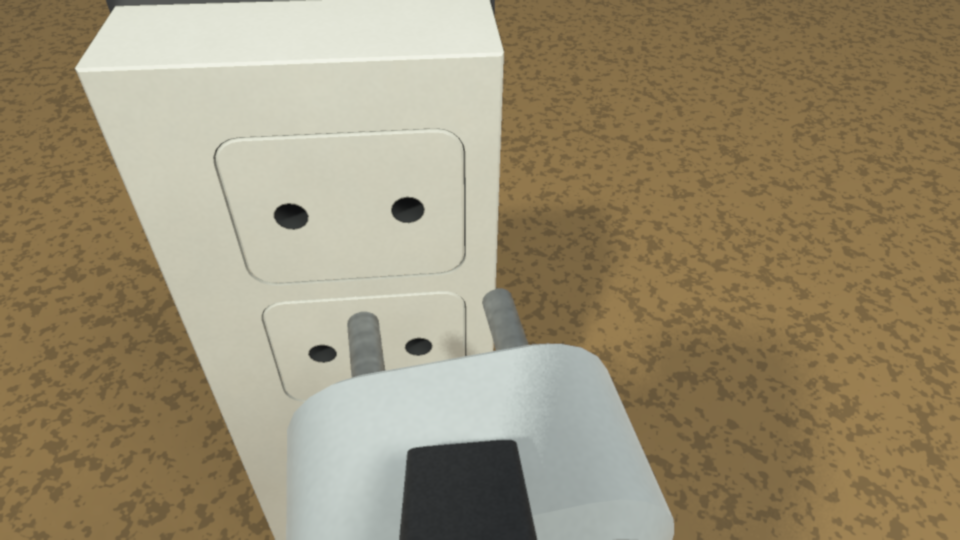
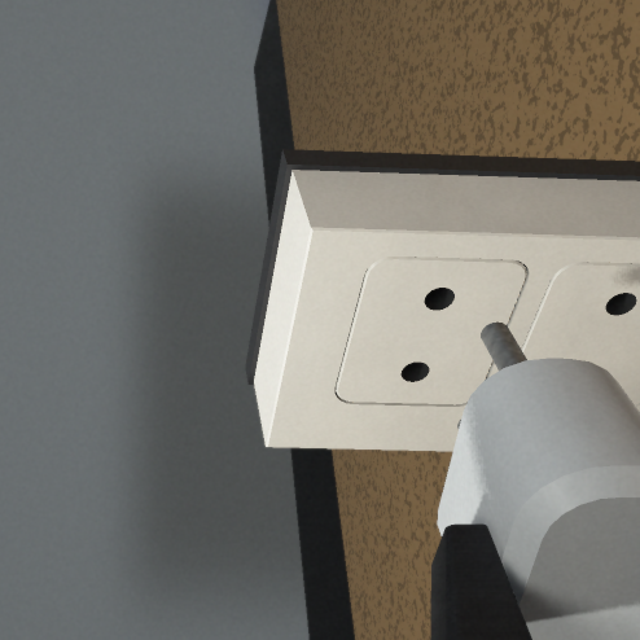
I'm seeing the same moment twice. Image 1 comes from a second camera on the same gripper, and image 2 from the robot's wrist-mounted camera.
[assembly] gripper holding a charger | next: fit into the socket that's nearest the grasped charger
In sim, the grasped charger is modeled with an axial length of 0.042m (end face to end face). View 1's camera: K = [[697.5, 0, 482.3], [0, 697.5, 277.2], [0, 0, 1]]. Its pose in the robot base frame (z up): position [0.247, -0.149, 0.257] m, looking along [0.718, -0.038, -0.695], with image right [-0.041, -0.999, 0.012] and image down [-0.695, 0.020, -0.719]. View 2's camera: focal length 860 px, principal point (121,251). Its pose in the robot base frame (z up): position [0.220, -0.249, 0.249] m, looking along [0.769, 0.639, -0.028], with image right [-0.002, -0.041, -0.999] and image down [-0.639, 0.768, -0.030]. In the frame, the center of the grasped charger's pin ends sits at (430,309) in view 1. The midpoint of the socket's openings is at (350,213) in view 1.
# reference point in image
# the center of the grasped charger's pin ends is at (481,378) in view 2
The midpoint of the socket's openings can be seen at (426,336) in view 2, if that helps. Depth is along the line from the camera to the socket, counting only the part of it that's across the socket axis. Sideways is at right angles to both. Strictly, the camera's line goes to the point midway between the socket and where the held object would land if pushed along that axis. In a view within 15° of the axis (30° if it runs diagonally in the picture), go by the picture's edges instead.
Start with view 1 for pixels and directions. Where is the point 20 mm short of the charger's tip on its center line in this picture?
(454,422)

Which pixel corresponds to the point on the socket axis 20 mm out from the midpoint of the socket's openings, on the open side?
(345,300)

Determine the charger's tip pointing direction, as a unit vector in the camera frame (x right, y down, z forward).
[-0.20, -0.65, 0.73]

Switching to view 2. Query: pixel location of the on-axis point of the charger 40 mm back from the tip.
(584,582)

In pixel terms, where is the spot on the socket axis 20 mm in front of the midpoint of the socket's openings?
(460,412)

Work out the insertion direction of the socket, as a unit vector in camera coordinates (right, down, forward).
[0.00, -0.59, 0.81]

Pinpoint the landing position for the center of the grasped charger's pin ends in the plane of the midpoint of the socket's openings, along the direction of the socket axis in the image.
(437,288)

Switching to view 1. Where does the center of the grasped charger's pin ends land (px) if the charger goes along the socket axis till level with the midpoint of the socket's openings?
(422,204)

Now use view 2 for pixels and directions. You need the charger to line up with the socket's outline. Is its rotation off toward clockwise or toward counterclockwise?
It's off toward counterclockwise.

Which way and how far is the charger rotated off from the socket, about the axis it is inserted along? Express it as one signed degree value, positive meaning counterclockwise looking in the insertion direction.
+2.7°

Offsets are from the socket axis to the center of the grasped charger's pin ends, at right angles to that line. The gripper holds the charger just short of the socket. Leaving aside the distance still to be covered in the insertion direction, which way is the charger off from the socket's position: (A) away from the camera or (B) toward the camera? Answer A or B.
B

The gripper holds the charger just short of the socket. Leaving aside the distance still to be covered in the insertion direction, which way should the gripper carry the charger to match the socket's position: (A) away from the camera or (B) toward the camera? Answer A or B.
A

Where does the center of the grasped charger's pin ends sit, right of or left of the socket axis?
Right

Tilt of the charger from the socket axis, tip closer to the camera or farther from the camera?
Farther

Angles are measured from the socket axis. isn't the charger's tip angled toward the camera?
no

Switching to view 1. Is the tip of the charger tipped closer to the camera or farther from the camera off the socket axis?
Farther

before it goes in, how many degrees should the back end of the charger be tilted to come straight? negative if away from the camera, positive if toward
-3.1°
